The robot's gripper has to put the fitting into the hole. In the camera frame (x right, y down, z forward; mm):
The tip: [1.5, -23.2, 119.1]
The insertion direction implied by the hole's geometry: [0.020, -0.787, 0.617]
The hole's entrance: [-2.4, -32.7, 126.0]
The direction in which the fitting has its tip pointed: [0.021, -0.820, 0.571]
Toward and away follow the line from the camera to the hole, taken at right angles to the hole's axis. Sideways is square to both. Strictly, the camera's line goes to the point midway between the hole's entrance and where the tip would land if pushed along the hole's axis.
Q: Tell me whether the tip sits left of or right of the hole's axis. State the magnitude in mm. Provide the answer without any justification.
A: Right, 4 mm
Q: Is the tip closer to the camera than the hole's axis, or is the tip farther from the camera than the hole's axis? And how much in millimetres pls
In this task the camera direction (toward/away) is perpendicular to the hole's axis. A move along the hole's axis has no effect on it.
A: 0 mm
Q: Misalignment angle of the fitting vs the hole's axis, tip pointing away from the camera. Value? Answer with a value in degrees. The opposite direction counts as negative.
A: -3
